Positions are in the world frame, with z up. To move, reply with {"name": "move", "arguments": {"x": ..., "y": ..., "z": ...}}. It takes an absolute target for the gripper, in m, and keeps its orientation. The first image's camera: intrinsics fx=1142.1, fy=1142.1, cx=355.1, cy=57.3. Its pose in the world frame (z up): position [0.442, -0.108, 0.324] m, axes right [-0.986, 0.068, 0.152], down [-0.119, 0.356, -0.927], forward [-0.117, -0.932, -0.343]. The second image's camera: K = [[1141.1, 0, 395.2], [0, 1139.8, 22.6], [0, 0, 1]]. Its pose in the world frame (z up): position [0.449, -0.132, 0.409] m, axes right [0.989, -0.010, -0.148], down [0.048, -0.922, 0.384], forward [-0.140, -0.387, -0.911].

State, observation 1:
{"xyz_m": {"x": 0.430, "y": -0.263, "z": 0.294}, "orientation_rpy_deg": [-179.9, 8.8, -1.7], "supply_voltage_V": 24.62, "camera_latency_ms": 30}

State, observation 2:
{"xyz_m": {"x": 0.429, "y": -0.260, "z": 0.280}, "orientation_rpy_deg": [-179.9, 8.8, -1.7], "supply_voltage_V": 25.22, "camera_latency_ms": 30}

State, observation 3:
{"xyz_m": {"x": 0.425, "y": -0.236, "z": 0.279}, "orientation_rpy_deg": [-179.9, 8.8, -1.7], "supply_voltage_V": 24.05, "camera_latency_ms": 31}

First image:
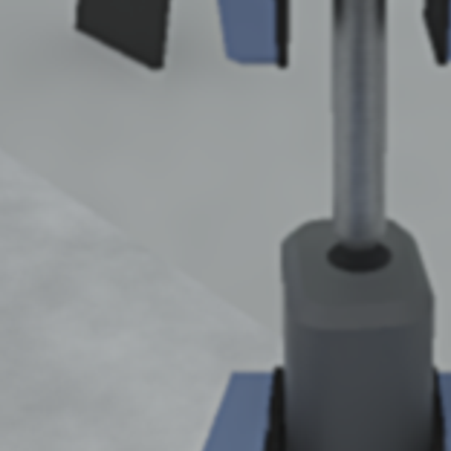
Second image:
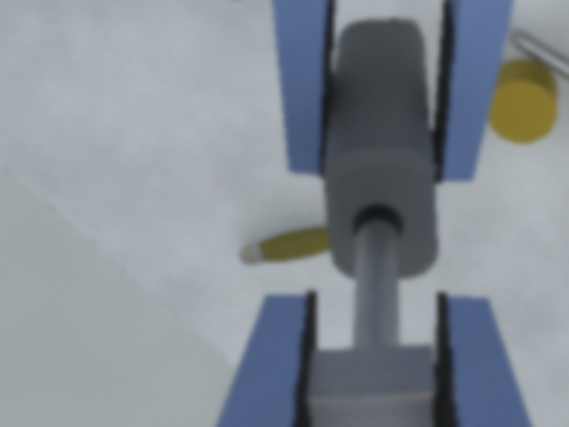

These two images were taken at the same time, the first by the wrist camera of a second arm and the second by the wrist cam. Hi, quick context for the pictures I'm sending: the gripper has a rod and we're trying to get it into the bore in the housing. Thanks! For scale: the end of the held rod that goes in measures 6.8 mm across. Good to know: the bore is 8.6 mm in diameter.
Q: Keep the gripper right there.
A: {"name": "move", "arguments": {"x": 0.425, "y": -0.236, "z": 0.279}}
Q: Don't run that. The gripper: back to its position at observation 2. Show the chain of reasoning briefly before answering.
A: Now at {"x": 0.425, "y": -0.236, "z": 0.279}
Move by {"x": 0.004, "y": -0.024, "z": 0.001}
x: 0.425 + 0.004 = 0.429
y: -0.236 - 0.024 = -0.260
z: 0.279 + 0.001 = 0.280
=> {"name": "move", "arguments": {"x": 0.429, "y": -0.260, "z": 0.280}}
